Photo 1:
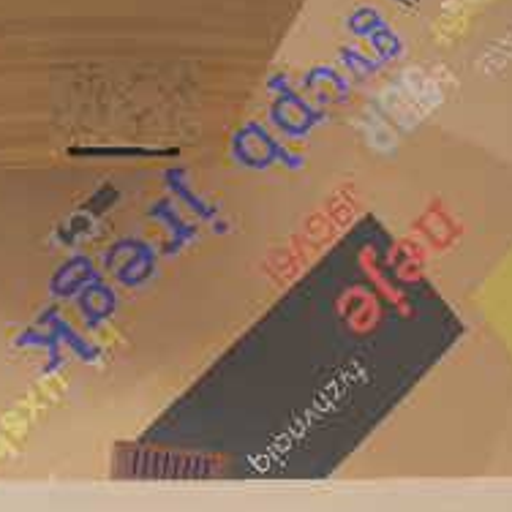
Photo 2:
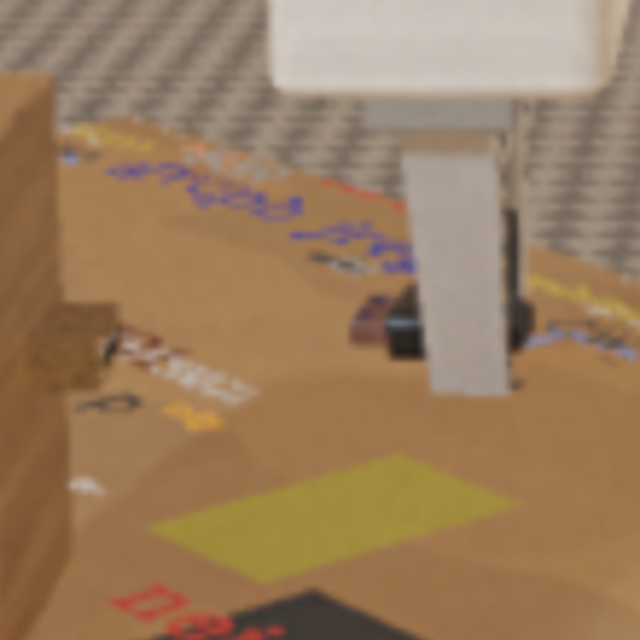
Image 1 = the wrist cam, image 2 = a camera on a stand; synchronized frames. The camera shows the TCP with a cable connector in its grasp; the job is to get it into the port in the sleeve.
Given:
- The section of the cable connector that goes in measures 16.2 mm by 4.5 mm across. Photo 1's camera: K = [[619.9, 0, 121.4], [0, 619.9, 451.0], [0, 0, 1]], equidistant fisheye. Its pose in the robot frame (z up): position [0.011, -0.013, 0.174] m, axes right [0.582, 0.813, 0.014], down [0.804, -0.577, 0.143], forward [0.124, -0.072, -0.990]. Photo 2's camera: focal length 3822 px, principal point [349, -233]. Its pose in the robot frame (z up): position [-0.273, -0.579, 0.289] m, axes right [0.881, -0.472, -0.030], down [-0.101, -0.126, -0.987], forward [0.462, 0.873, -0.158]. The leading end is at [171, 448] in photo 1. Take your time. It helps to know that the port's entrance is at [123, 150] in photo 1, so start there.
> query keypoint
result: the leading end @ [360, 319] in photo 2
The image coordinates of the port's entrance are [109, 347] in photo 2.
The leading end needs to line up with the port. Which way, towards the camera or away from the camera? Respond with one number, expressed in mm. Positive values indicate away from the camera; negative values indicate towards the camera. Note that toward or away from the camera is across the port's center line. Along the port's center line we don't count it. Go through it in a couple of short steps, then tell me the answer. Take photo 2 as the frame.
Photo 2: leading end at [360, 319], port at [109, 347]
Photo 1: leading end at [171, 448], port at [123, 150]
Let g be the gap along the axis, d the offset away from photo 2's camera, and s the offset downward in photo 2
s ≈ -5.4 mm
In photo 2 it looks 43.3 mm out along the axis: 0.98 g + 0.19 d = 43.3
In photo 1 it looks 6.6 mm across the axis (right is positive): 0.95 d - 0.32 s = 6.6
Solving: g = 43.2 mm, d = 5.1 mm
Final answer: -5.1

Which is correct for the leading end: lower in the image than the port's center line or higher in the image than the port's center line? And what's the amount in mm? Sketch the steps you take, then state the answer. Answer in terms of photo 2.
Leading end at [360, 319], port at [109, 347]
Gap along the axis ≈ 43.1 mm
Pushed straight in, it lands at [116, 316]
Its miss has a component of 31.3 px up in the image
Scale that way ≈ 5.8 px/mm
Offset = 31.3 / 5.8 = 5.4 mm
Final answer: Higher, 5.4 mm

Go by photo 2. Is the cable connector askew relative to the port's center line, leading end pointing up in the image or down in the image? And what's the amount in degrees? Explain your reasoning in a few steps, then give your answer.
Leading end at [360, 319]
20 mm back along its center line: [472, 324]
If it were straight, that would be at [475, 320]
The difference has a component of 4.0 px down in the image
At about 5.86 px/mm, that's 4.0 / 5.86 = 0.7 mm
Its rear end leans asin(0.7 / 20) = 2° that way, so its leading end points up in the image
Final answer: Up, 2°

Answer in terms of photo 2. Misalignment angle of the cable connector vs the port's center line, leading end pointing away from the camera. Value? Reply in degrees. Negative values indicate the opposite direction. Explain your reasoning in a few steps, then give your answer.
If it were straight, the cable connector would be seen about 83° from end-on
It's seen about 76° from end-on
Its rear end leans 83 - 76 = 7° towards the camera, so its leading end points away from the camera
Final answer: 7
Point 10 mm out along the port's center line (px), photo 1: [124, 215]
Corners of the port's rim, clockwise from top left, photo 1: [66, 146], [181, 146], [178, 157], [68, 156]
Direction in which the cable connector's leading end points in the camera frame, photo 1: [0.12, -0.98, -0.14]
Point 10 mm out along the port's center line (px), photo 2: [166, 348]
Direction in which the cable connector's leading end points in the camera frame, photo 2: [-0.97, -0.01, 0.25]
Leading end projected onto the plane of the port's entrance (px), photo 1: [171, 143]
